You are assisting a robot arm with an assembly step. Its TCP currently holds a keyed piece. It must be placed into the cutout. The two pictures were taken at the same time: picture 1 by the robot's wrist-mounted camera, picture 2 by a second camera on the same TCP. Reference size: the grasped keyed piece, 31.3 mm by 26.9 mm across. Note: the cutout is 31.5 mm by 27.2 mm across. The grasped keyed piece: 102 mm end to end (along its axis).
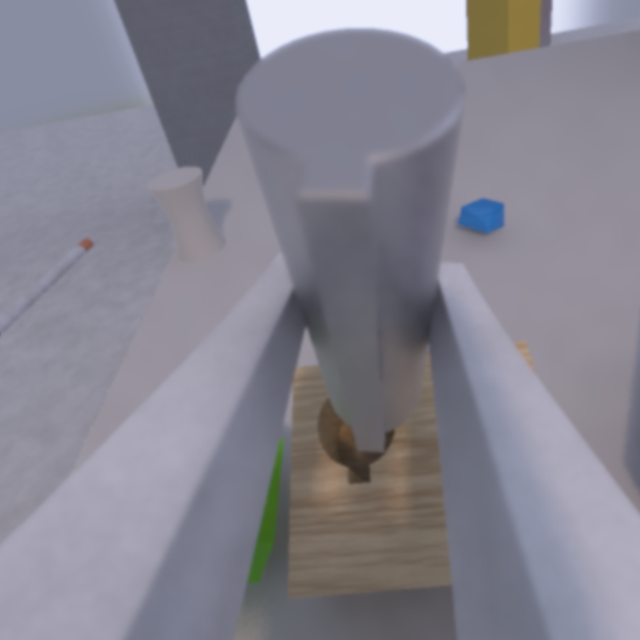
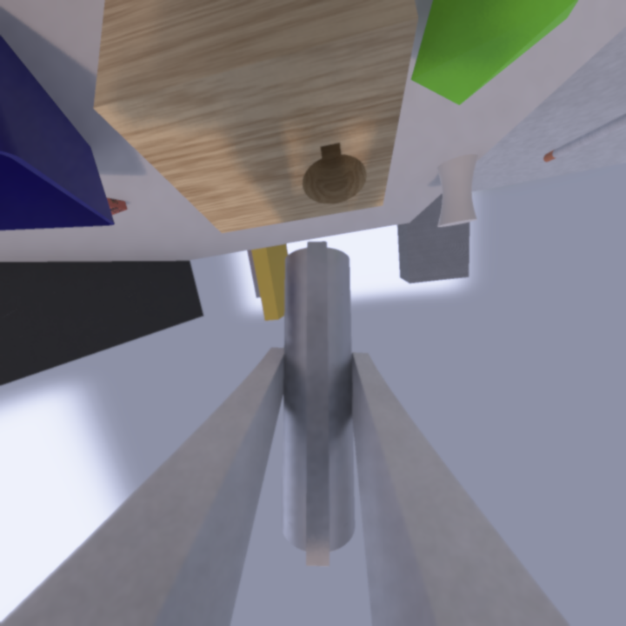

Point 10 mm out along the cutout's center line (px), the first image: (351, 416)
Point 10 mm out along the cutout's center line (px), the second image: (336, 203)
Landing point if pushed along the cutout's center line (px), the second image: (311, 191)

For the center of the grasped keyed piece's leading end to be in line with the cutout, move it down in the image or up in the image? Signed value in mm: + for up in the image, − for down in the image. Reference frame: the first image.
-3.7
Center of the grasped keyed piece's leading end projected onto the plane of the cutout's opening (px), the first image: (384, 410)

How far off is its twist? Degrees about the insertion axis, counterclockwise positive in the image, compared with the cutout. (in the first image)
-8

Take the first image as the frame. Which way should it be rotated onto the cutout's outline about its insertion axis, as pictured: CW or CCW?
CCW

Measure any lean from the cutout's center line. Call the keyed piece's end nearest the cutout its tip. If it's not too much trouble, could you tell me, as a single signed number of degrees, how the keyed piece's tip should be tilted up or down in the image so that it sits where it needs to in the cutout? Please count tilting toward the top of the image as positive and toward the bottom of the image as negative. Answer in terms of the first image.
+3°
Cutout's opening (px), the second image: (334, 182)

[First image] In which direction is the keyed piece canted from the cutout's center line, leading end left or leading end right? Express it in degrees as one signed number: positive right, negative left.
-5

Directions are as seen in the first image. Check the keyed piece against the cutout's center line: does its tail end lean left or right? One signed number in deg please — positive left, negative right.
-5
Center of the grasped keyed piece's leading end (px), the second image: (317, 259)
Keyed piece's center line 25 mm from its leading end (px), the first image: (371, 348)
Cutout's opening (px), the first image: (356, 422)

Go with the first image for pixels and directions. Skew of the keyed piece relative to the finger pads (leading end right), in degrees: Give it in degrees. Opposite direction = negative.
4
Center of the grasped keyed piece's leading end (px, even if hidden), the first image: (374, 383)
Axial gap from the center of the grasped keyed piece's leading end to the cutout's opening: 32.3 mm

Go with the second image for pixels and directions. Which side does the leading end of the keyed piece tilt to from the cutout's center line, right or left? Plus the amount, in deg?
5° right

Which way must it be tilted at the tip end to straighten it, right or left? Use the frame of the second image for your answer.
left
